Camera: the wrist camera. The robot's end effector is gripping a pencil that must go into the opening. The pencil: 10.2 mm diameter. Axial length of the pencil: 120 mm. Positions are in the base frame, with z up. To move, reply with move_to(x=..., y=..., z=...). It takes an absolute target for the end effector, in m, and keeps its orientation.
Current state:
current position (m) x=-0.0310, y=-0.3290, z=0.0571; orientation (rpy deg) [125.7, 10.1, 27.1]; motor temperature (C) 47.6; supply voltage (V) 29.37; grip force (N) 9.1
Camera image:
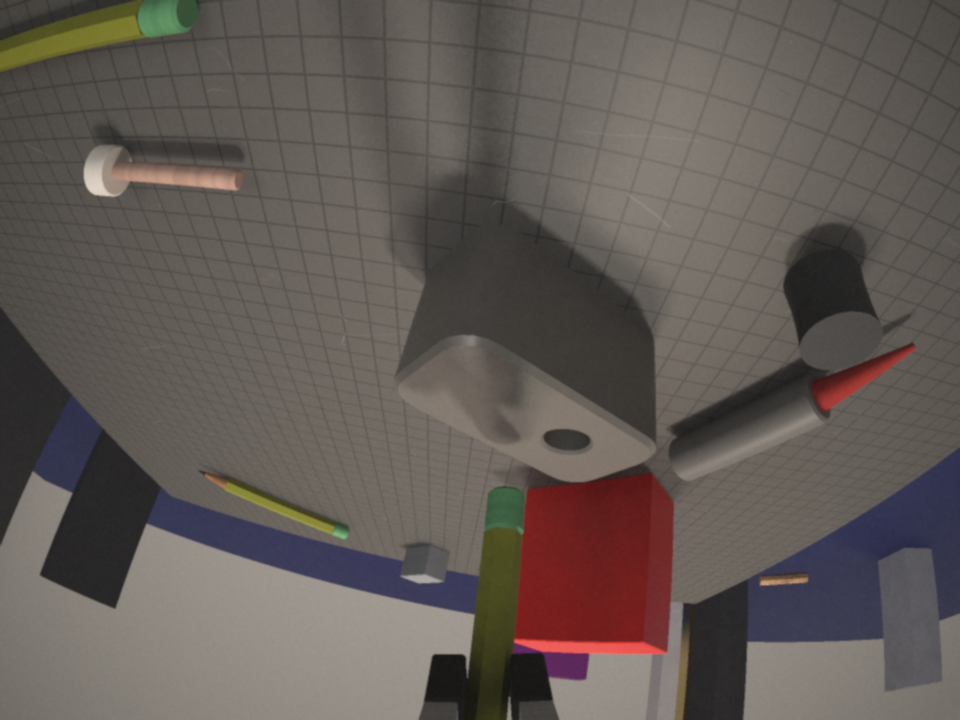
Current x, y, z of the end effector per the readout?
x=-0.0310, y=-0.3290, z=0.0571

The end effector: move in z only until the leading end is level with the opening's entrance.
move_to(x=-0.0310, y=-0.3290, z=0.0428)
